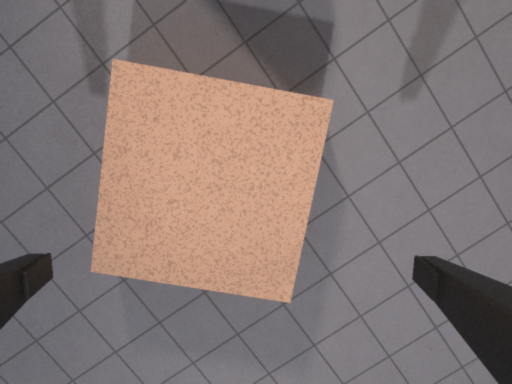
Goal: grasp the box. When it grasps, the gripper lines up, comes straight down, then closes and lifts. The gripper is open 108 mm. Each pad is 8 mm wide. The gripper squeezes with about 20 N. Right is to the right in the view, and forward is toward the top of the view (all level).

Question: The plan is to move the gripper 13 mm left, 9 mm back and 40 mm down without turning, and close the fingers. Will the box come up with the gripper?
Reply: Yes.
